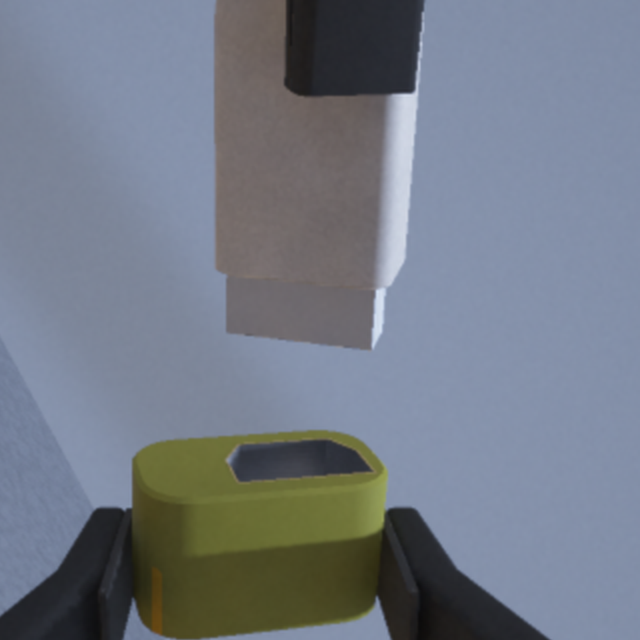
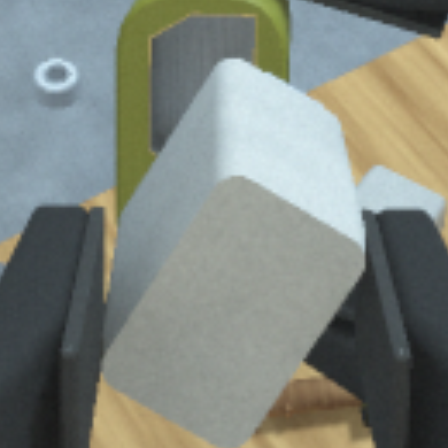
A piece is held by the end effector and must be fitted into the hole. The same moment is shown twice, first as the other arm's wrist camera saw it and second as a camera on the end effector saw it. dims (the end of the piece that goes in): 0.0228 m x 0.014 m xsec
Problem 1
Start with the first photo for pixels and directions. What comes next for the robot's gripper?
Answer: Tilt the piece's tail end 4 degrees away from the camera, pivoting on its tip. Roll it 31 degrees counterclockwise, as seen from its tail end. Shift the piece 1 mm left and 5 mm away from the camera. Then guide it straight in.
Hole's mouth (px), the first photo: (295, 458)
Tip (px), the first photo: (308, 326)
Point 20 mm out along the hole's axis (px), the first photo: (301, 348)
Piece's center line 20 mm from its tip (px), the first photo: (313, 201)
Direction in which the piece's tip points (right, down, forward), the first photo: [-0.01, 0.91, 0.42]
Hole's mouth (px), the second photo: (201, 95)
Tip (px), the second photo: (229, 150)
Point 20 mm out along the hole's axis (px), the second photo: (191, 132)
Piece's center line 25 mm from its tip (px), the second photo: (230, 219)
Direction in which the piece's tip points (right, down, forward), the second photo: [-0.02, -0.22, 0.98]
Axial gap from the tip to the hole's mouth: 25 mm
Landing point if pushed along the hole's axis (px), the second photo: (238, 101)
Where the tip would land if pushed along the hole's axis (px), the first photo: (300, 472)
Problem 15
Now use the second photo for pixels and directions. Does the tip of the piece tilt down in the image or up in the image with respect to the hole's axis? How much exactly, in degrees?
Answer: 2 degrees up
